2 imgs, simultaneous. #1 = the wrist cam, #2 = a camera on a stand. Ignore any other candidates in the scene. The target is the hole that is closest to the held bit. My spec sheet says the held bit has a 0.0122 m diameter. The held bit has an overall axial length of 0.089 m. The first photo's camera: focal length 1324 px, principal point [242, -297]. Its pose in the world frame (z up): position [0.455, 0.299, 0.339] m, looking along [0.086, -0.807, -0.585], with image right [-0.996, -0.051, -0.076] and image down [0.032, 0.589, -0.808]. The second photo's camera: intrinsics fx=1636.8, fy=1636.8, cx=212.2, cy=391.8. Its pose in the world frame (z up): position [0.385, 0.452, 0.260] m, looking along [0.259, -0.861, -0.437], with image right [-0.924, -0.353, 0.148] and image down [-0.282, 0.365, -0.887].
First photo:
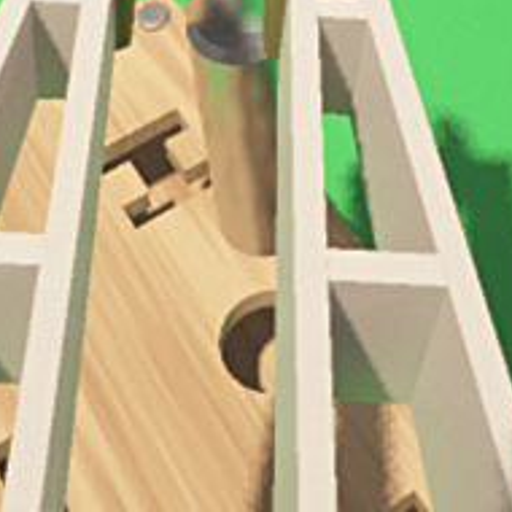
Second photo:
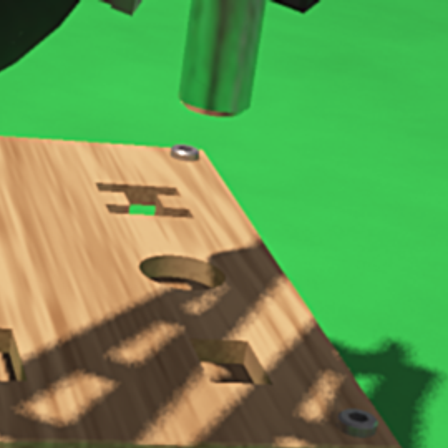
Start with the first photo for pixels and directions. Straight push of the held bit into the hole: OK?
Yes. It's lined up and straight, so slide it straight in.
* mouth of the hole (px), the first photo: [271, 340]
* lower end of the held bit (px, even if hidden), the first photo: [264, 219]
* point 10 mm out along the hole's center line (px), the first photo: [267, 302]
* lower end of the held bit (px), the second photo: [213, 107]
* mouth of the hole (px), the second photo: [182, 272]
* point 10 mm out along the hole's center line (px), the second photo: [190, 218]
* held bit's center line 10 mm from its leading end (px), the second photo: [221, 49]
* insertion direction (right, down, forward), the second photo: [-0.15, 0.89, 0.44]
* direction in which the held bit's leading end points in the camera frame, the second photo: [-0.14, 0.89, 0.44]
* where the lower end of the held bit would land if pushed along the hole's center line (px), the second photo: [187, 273]
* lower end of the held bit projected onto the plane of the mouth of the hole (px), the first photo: [278, 340]
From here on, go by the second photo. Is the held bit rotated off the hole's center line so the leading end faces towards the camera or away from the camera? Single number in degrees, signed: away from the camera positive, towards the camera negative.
0
